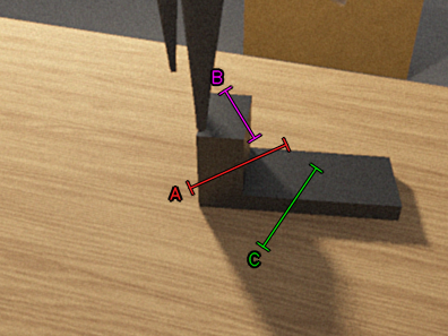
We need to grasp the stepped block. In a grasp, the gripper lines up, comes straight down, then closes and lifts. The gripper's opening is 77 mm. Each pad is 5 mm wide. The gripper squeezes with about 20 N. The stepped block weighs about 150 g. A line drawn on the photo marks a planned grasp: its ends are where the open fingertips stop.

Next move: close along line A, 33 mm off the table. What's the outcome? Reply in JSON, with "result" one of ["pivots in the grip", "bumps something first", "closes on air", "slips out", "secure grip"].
{"result": "slips out"}
